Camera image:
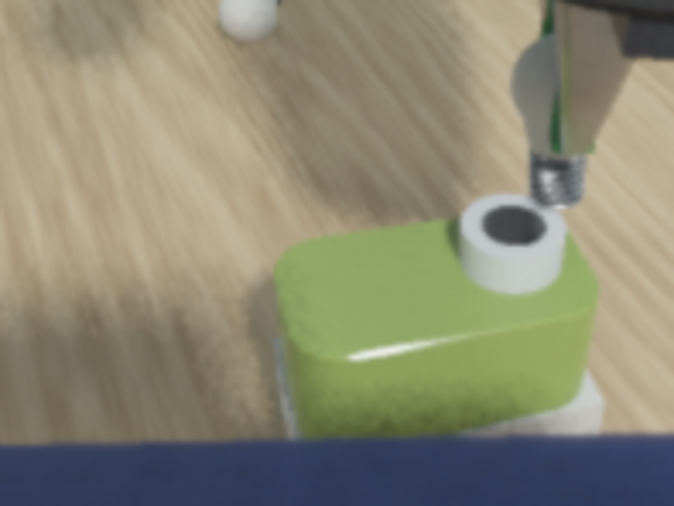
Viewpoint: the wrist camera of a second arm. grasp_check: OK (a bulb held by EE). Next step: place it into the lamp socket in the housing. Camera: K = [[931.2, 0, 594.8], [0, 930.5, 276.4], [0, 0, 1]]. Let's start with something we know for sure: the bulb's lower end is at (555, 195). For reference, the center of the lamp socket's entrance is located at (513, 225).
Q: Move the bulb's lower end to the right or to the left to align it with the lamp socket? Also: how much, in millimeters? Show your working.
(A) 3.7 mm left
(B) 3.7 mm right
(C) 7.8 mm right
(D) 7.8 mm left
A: Lower end at (555, 195), lamp socket at (513, 225)
Gap along the axis ≈ 0.7 mm
Pushed straight in, it lands at (555, 198)
Its miss has a component of 38.5 px to the right
Scale that way ≈ 4.92 px/mm
Offset = 38.5 / 4.92 = 7.8 mm
Answer: D
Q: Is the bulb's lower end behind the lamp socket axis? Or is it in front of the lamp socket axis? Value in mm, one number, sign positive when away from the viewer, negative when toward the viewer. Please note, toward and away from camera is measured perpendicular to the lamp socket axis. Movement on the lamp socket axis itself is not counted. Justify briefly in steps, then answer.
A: Lower end at (555, 195), lamp socket at (513, 225)
Gap along the axis ≈ 0.7 mm
Pushed straight in, it lands at (555, 198)
Its miss has a component of 31.3 px away from the viewer
Scale that way ≈ 2.97 px/mm
Offset = 31.3 / 2.97 = 10.5 mm
Answer: 10.5
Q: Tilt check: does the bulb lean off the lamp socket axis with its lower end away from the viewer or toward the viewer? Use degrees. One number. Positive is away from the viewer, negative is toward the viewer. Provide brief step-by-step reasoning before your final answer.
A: Lower end at (555, 195)
10 mm back along its center line: (557, 153)
If it were straight, that would be at (561, 155)
The difference has a component of 2.4 px away from the viewer
At about 2.77 px/mm, that's 2.4 / 2.77 = 0.9 mm
Its upper end leans asin(0.9 / 10) = 5° that way, so its lower end points toward the viewer
Answer: -5
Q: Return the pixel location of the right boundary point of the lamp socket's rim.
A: (547, 229)
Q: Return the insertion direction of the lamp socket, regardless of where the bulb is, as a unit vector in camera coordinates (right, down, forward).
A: [-0.13, 0.75, 0.65]
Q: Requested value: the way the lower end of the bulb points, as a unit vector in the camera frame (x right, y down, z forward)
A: [-0.07, 0.81, 0.59]
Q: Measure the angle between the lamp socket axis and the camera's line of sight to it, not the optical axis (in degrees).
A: 52°
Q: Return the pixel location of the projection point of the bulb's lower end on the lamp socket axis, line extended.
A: (514, 222)
